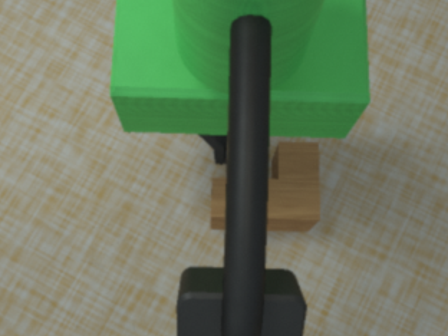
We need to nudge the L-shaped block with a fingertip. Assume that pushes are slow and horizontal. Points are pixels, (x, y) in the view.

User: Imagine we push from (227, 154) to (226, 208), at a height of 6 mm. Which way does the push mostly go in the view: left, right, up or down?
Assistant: down

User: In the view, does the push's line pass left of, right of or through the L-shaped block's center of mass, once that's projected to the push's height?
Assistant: Left of it

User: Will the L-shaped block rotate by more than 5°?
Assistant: Yes
